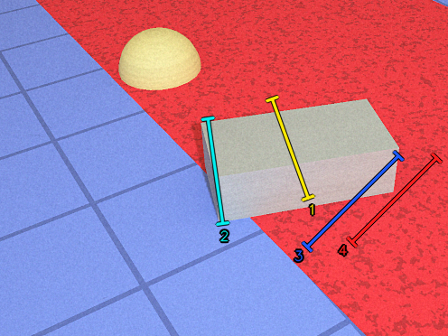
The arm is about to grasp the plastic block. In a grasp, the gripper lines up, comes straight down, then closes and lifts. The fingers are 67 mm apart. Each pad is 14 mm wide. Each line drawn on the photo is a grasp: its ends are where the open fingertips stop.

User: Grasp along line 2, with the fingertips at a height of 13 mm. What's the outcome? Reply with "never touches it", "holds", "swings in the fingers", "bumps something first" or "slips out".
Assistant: holds
